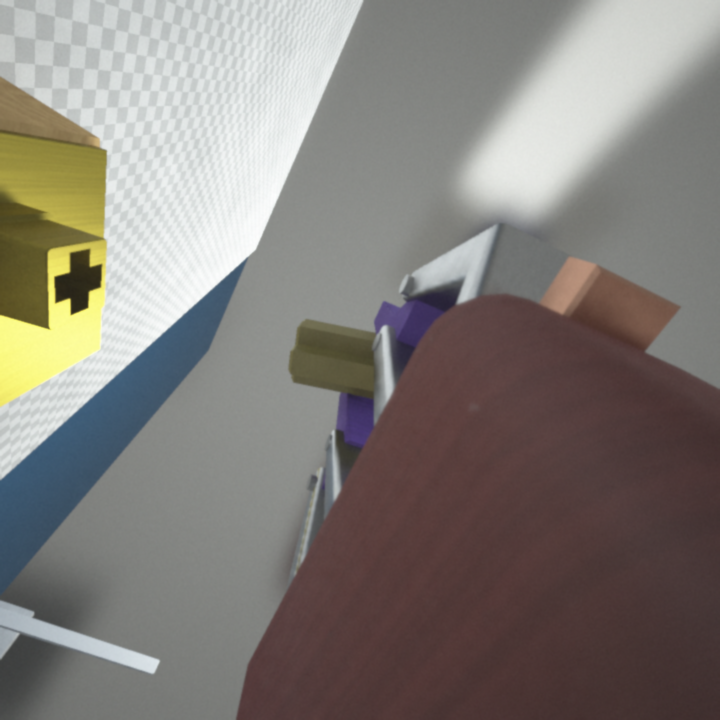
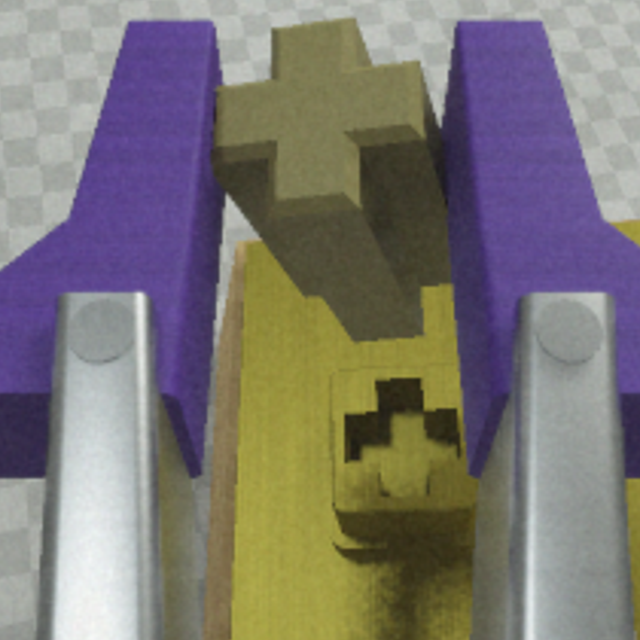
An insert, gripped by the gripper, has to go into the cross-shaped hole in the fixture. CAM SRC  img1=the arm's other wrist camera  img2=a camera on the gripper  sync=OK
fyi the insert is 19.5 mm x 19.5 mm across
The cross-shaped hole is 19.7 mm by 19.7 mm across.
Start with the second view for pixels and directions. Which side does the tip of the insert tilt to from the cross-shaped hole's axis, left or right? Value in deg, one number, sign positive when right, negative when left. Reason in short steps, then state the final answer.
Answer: Tip at (387, 260)
30 mm back along its center line: (328, 143)
If it were straight, that would be at (375, 118)
The difference has a component of 48.3 px left
At about 10.65 px/mm, that's 48.3 / 10.65 = 4.5 mm
Its back end leans asin(4.5 / 30) = 9° that way, so its tip points right
So: 9
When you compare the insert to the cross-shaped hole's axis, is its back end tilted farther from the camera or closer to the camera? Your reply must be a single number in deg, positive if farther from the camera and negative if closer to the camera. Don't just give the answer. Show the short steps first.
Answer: If it were straight, the insert would be seen about 26° from end-on
It's seen about 23° from end-on
Its back end leans 26 - 23 = 3° closer to the camera, so its tip points farther from the camera
So: -3
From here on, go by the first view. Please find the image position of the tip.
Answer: (296, 350)
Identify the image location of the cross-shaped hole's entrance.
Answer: (80, 282)
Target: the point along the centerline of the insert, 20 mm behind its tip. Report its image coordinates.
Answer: (357, 362)
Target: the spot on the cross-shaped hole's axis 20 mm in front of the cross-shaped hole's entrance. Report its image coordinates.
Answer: (147, 303)
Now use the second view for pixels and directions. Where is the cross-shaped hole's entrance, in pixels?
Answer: (401, 435)
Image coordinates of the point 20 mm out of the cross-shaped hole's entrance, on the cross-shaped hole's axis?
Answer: (398, 395)
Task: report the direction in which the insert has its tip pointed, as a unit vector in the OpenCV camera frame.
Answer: [0.22, 0.53, 0.82]
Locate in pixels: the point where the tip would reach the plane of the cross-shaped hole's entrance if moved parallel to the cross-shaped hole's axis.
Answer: (401, 435)
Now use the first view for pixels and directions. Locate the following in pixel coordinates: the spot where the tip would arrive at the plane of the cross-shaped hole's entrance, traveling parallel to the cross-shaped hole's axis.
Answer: (79, 282)
